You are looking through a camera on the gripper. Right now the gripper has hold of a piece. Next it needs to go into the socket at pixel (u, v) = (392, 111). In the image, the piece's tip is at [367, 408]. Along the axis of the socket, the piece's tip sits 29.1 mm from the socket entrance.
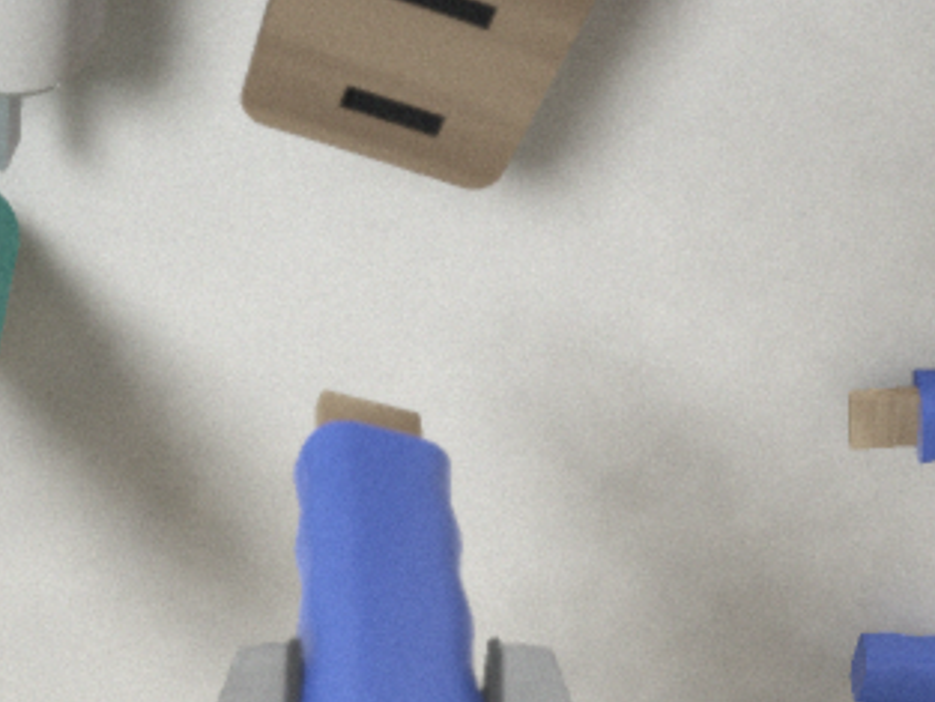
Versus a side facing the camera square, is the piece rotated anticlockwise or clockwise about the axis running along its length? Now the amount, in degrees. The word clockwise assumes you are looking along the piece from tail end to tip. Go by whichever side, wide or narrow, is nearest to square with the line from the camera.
Clockwise, 23°
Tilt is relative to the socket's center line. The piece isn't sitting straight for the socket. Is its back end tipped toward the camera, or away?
Toward
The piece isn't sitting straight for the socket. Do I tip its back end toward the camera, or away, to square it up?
Away
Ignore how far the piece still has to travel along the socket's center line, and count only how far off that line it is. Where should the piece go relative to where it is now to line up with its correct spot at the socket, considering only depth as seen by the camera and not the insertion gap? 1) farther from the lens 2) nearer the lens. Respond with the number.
2
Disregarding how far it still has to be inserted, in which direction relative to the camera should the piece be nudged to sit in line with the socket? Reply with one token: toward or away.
toward
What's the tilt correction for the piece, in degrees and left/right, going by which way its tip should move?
7° right
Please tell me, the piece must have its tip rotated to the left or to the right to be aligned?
To the right.
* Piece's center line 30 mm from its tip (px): [385, 633]
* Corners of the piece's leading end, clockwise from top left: [323, 389], [417, 412], [410, 428], [317, 405]
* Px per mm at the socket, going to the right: 10.0
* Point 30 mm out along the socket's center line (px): [366, 300]
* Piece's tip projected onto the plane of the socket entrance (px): [390, 220]
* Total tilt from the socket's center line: 12°
